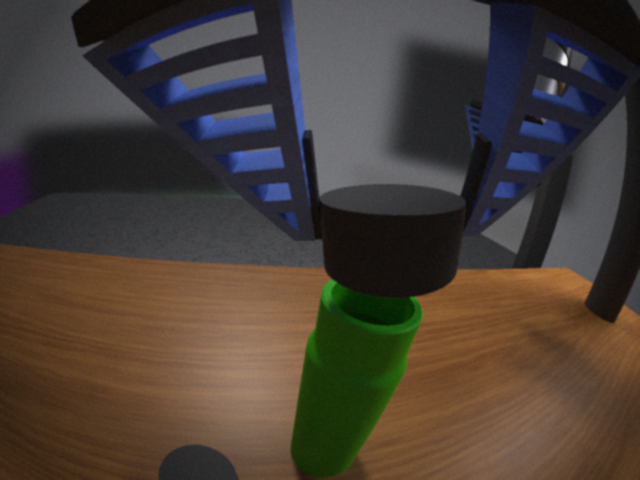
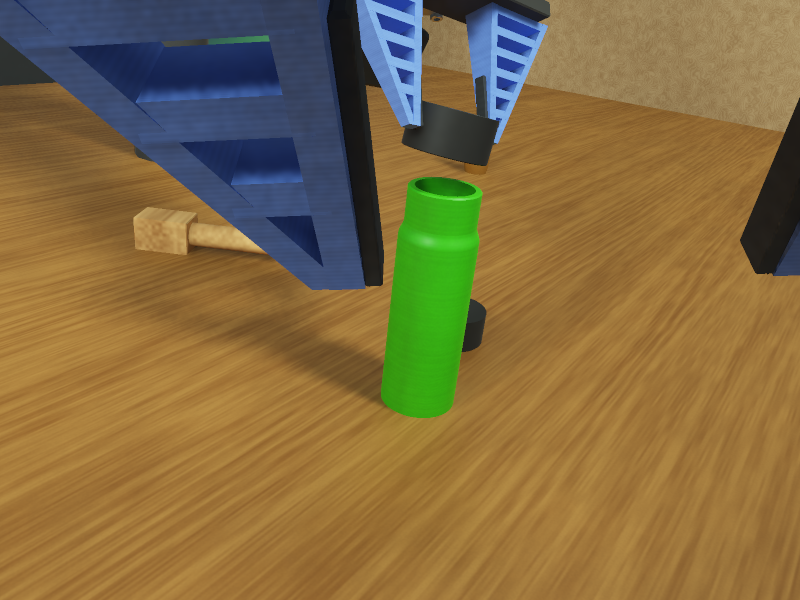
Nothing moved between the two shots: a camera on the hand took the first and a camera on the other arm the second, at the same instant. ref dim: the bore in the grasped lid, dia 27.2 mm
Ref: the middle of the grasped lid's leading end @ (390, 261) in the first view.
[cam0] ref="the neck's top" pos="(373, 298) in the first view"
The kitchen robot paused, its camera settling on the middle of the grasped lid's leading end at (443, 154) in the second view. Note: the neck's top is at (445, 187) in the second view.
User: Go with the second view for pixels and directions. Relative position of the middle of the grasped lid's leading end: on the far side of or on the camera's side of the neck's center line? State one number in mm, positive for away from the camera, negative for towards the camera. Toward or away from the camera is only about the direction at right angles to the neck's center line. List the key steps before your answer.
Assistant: The second view: bottom at (443, 154), neck at (445, 187)
The first view: bottom at (390, 261), neck at (373, 298)
Let g be the gap along the axis, d the offset away from the second view's camera, and s the offset to the right in the second view
s ≈ -2.0 mm
In the second view it looks 10.9 mm out along the axis: 0.96 g + 0.27 d = 10.9
In the first view it looks 9.0 mm out along the axis: 0.86 g - 0.44 d + 0.24 s = 9.0
Solving: g = 11.2 mm, d = 0.4 mm
Answer: 0.4
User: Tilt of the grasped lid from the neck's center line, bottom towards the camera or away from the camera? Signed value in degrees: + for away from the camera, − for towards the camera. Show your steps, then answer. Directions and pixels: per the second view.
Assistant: Bottom at (443, 154)
10 mm back along its center line: (451, 124)
If it were straight, that would be at (447, 124)
The difference has a component of 0.9 px away from the camera
At about 0.57 px/mm, that's 0.9 / 0.57 = 1.6 mm
Its tail end leans asin(1.6 / 10) = 9° that way, so its bottom points towards the camera
Answer: -9
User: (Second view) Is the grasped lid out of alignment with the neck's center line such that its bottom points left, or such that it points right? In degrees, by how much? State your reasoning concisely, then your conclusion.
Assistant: Bottom at (443, 154)
10 mm back along its center line: (451, 124)
If it were straight, that would be at (447, 124)
The difference has a component of 4.1 px right
At about 3.0 px/mm, that's 4.1 / 3.0 = 1.4 mm
Its tail end leans asin(1.4 / 10) = 8° that way, so its bottom points left
Answer: Left, 8 degrees
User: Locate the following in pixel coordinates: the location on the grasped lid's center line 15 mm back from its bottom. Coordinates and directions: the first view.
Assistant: (392, 195)
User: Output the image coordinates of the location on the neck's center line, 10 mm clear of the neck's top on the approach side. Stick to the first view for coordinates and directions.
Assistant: (383, 262)
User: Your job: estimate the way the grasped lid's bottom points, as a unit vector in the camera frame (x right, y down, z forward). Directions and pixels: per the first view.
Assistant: [0.05, 0.93, 0.36]
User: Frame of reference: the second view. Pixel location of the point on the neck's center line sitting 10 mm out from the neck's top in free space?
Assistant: (449, 158)
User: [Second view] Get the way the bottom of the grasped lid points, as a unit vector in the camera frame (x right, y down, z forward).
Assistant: [-0.25, 0.93, 0.28]
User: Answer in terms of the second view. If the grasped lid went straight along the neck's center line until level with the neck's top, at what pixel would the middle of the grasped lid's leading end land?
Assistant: (439, 186)
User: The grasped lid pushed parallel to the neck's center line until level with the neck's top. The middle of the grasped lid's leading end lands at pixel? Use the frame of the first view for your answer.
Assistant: (378, 303)
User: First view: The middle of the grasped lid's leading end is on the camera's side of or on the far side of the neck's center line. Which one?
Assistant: Camera's side
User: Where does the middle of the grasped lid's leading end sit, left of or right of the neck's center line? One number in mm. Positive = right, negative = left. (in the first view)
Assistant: 1.5
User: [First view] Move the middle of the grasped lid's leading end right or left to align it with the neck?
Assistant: Left
